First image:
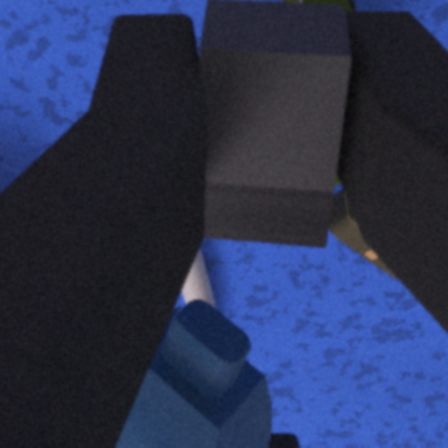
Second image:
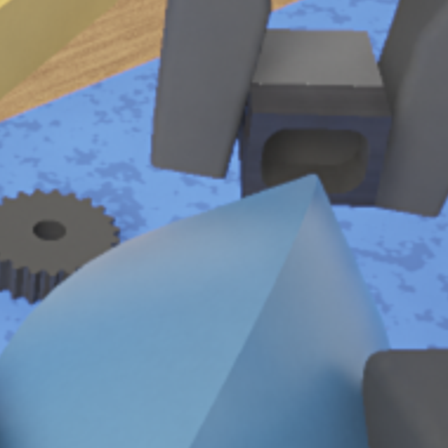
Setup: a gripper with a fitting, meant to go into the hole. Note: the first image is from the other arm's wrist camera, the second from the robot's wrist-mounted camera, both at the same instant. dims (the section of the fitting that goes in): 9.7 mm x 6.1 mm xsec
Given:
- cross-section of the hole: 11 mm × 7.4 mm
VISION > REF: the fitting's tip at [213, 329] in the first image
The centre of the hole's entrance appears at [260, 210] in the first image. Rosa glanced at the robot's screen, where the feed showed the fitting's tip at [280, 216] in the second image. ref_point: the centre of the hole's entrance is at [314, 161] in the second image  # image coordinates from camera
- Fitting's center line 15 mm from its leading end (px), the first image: [180, 401]
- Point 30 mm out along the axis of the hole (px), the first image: [247, 383]
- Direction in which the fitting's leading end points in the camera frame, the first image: [0.25, -0.80, -0.54]
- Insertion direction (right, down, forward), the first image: [-0.02, -0.85, -0.52]
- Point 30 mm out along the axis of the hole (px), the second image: [339, 316]
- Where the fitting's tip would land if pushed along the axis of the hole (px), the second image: [272, 136]
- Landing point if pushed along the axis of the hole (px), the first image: [218, 222]
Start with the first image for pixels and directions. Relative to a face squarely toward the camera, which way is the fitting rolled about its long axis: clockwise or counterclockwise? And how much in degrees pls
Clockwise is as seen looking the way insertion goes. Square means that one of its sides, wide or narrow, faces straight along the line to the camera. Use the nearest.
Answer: 15° counterclockwise
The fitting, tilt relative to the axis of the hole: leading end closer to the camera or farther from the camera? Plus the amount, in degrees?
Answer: 0°
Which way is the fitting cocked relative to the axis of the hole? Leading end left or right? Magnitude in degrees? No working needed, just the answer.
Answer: 16° right
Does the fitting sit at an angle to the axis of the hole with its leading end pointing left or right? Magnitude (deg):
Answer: 16° right
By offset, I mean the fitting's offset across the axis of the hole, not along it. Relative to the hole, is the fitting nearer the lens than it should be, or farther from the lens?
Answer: Nearer
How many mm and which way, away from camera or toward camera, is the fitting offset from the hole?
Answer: 2.7 mm toward the camera.
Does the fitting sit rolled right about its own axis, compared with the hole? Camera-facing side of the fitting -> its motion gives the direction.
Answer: No
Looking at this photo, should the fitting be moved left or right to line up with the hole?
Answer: It should be moved right.
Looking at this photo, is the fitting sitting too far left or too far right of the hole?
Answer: It's sitting too far left.
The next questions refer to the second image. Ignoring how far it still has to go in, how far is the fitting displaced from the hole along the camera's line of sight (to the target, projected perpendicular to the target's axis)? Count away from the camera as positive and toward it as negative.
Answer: -3.7 mm
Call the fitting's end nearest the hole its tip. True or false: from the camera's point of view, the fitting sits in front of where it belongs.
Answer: True
